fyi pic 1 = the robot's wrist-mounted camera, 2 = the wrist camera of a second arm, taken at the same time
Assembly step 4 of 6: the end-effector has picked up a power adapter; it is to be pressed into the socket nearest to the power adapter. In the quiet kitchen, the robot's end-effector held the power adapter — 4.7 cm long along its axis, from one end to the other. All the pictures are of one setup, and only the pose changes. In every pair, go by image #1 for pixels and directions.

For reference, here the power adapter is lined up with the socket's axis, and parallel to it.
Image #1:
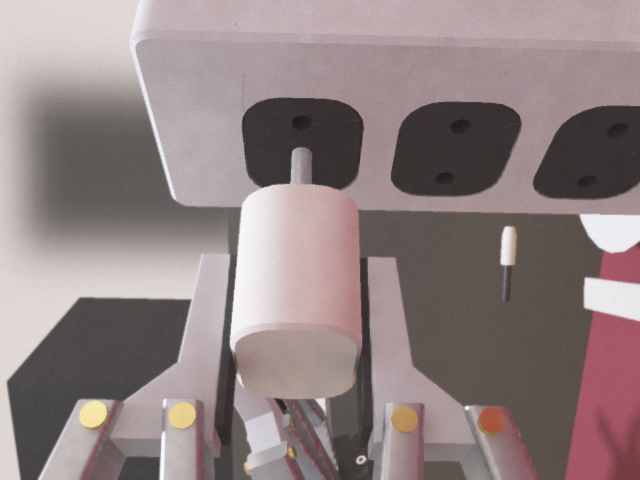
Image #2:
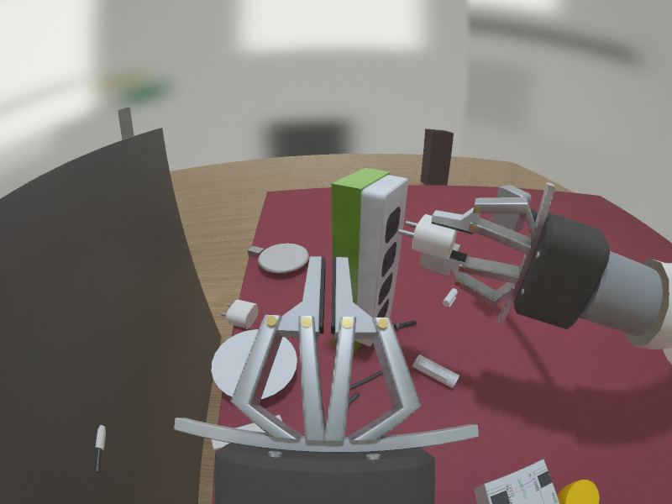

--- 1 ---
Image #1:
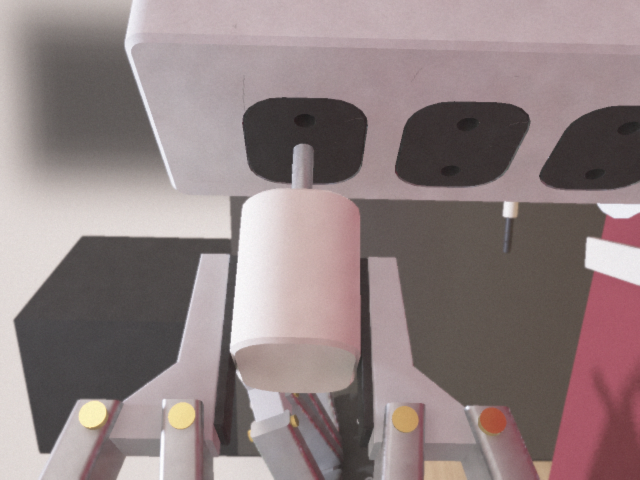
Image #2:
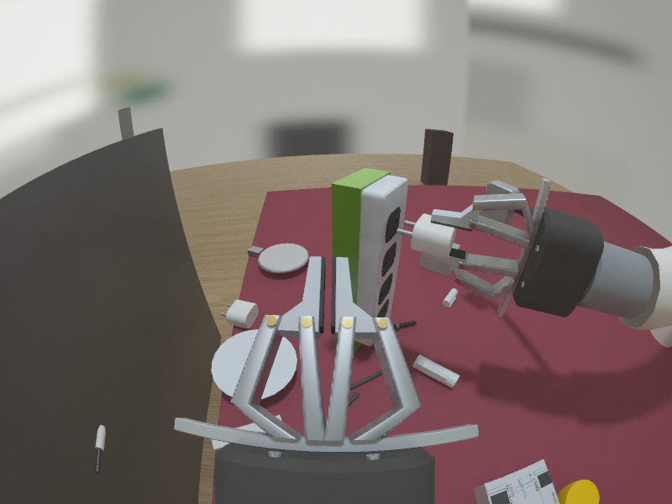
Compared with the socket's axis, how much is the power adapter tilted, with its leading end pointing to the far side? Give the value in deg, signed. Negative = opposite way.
0
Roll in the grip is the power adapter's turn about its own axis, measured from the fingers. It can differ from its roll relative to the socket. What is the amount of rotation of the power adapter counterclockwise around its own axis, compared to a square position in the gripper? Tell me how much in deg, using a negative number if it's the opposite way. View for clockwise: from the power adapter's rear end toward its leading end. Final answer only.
0
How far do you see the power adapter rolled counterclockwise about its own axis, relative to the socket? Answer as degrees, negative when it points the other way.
0
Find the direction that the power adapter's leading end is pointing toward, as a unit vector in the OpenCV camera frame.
[0.02, -0.89, 0.45]

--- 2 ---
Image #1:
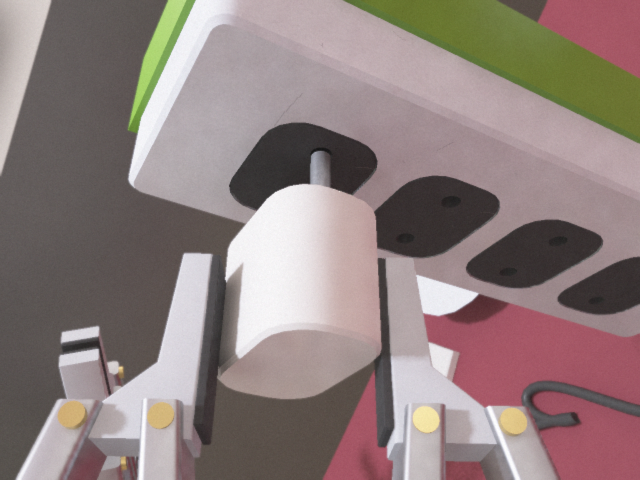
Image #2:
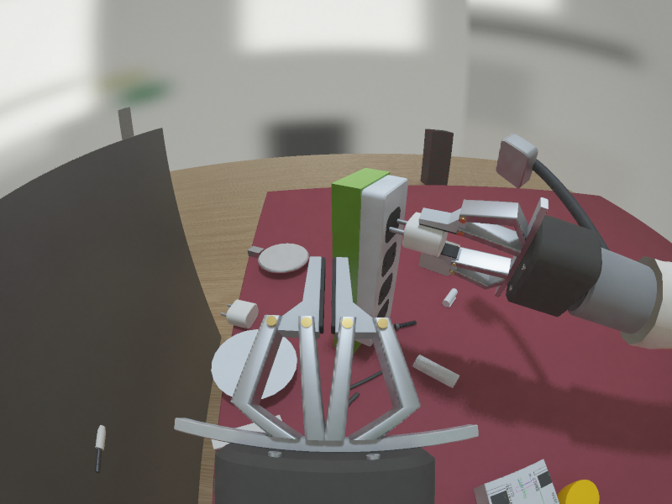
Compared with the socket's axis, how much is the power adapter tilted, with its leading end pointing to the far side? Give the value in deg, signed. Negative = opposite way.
0
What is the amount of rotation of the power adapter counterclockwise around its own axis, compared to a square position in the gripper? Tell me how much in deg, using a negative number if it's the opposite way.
-28
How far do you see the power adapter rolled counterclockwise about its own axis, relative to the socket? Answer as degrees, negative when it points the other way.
0
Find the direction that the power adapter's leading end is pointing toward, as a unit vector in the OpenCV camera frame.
[0.01, -0.84, 0.54]

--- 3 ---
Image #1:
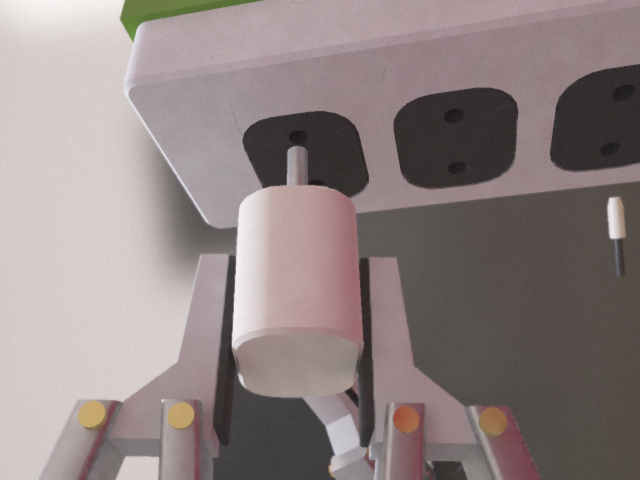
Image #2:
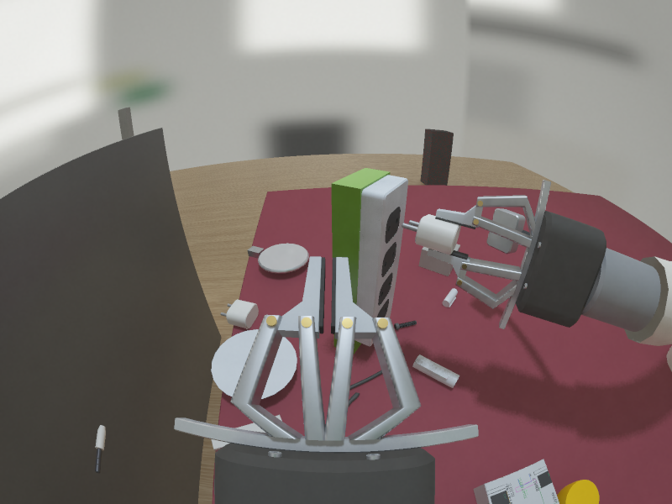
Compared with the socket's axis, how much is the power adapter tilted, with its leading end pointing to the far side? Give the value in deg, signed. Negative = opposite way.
-2
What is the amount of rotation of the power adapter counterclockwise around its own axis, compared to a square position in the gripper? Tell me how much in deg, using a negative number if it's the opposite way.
0
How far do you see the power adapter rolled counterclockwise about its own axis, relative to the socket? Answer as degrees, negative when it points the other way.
-13
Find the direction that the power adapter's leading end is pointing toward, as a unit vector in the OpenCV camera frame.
[-0.02, -0.86, 0.51]
